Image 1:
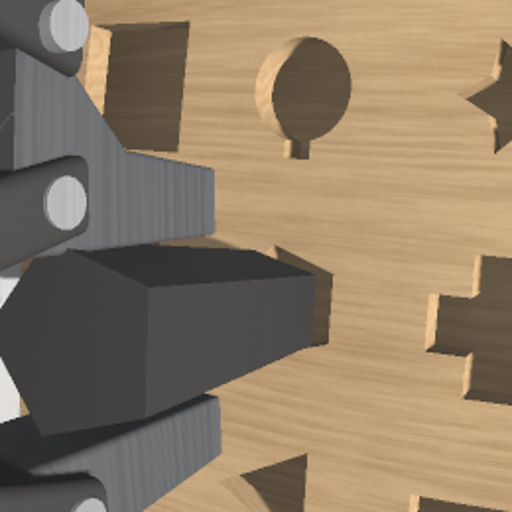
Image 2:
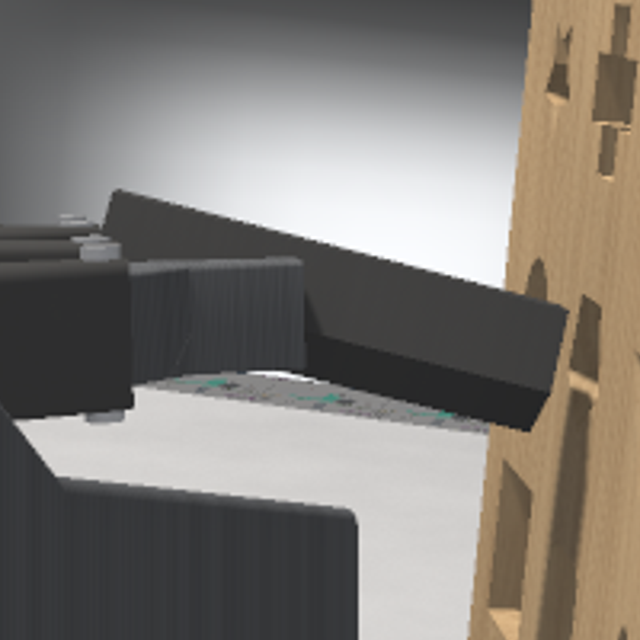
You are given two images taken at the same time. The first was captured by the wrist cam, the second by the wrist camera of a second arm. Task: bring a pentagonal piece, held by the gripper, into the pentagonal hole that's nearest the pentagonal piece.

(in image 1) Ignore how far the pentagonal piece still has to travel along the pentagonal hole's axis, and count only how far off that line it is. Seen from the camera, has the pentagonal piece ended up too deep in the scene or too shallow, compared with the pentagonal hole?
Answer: Too deep

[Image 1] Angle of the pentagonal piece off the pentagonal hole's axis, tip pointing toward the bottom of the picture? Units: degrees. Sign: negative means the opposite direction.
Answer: 1

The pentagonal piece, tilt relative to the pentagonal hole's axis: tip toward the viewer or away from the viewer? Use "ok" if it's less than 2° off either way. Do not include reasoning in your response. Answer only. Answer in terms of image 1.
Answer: Away

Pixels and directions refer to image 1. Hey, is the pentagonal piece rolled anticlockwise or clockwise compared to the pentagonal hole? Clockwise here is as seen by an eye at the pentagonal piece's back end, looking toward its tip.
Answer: Anticlockwise
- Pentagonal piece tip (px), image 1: x=268, y=306
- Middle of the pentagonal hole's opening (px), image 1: x=285, y=302
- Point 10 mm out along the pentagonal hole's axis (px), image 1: x=258, y=310
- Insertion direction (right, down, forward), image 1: [0.36, 0.05, 0.93]
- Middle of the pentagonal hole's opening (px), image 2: x=585, y=359
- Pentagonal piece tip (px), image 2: x=548, y=363
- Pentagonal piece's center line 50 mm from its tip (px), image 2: x=178, y=269
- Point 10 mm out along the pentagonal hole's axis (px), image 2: x=512, y=354
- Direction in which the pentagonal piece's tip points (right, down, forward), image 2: [0.94, 0.25, 0.24]
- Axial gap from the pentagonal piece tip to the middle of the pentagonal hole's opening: 5.0 mm
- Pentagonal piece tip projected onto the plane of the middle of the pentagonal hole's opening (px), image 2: x=584, y=366
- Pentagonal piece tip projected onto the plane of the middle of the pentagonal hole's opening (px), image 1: x=281, y=302
